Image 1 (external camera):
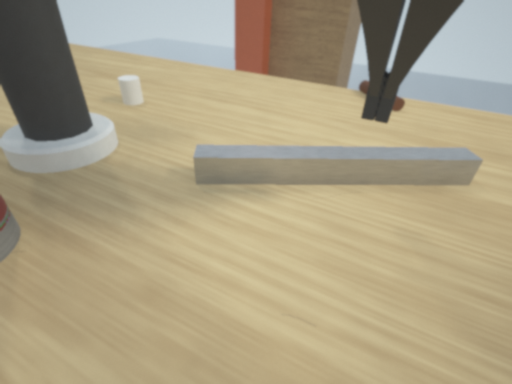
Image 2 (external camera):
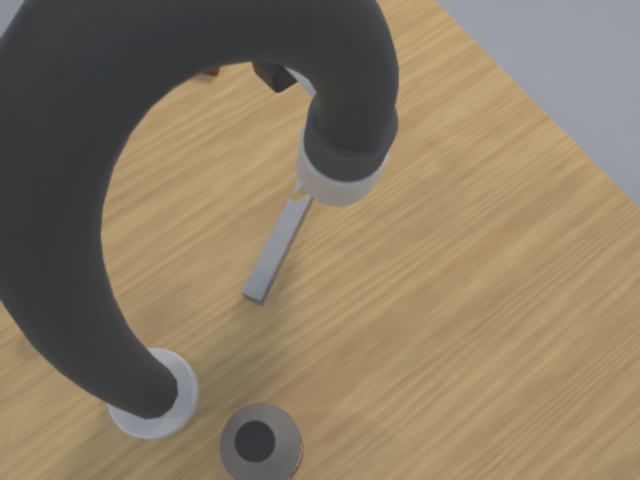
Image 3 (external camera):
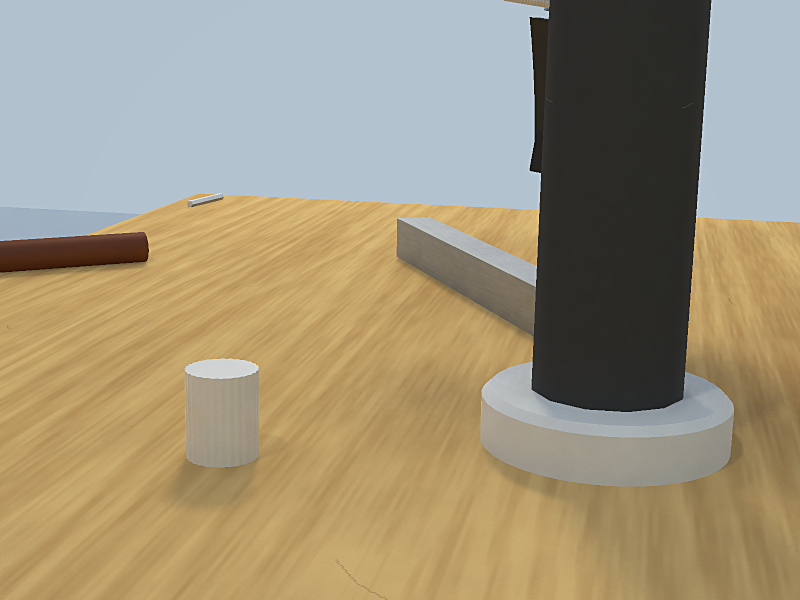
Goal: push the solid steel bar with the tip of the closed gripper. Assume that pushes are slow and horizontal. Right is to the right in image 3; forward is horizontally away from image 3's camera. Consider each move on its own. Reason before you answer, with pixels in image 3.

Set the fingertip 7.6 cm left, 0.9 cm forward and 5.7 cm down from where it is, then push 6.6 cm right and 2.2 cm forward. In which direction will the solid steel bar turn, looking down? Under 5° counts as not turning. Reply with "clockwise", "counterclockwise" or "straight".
Center of mass: (480, 271)
Path: (401, 265) to (512, 260)
Looking along the push, its line passes 3.6 cm left of the center of mass.
Pushing on the left turns it clockwise.
Answer: clockwise

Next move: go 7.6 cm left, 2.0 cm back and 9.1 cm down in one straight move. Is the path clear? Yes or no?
Path of the gripper's tip: (539, 170) to (399, 335)
Height above the table: 6.7 cm to -2.4 cm
After 5.6 cm, a finger hits the solid steel bar at (481, 249).
Answer: No
